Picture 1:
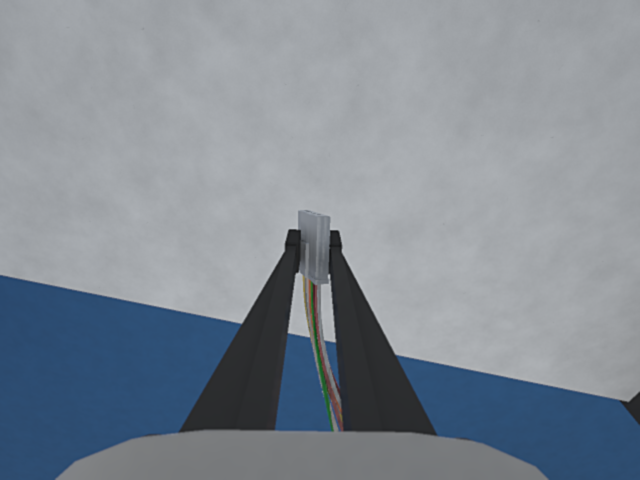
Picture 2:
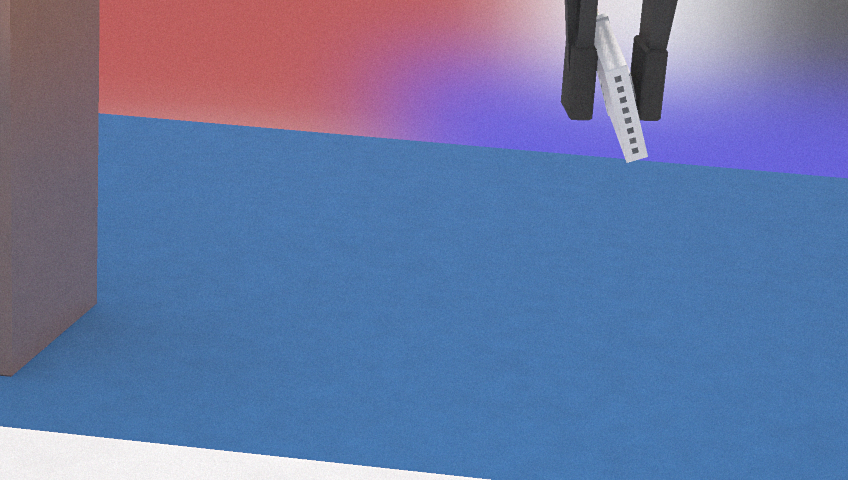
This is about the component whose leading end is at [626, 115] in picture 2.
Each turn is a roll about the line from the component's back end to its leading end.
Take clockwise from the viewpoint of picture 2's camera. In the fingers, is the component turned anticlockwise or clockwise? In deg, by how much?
Anticlockwise, 19°
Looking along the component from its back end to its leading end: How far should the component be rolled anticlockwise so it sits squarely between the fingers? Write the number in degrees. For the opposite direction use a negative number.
19
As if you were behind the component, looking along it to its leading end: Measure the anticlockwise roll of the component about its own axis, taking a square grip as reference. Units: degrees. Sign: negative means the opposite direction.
-19
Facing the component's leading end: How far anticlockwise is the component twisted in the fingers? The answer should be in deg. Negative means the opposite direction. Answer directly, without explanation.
19
